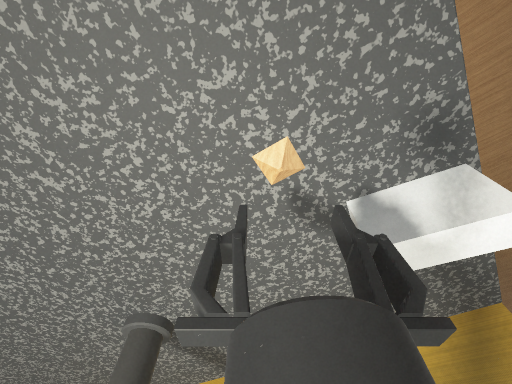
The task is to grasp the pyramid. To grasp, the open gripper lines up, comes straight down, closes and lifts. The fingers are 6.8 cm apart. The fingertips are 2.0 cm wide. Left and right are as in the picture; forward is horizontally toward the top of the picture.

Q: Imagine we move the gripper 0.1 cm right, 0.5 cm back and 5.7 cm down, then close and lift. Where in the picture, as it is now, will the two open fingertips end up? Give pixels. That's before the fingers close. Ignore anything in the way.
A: (250, 182) and (317, 182)

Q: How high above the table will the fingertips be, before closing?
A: 2.1 cm

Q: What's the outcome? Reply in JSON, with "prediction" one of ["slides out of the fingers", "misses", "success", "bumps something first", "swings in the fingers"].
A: {"prediction": "misses"}
